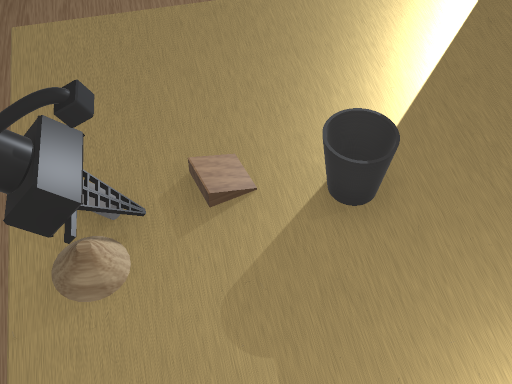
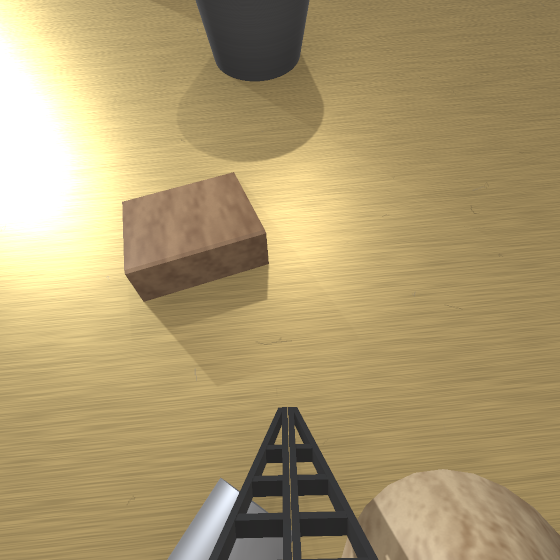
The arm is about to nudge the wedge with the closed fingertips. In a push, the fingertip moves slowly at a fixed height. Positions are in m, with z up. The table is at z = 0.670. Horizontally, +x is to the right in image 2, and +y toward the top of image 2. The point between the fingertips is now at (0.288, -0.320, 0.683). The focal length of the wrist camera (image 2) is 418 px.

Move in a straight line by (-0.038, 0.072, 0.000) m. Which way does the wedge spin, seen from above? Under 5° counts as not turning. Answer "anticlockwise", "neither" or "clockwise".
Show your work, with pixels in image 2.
The push goes from (287, 413) to (198, 242).
In image 2, it goes mostly up.
The center of mass is at (193, 235). Projected to the push's height, it's at (191, 228).
The push's line passes through the center of mass.
Pushing up, through the center of mass, slides it with almost no turn.
Answer: neither
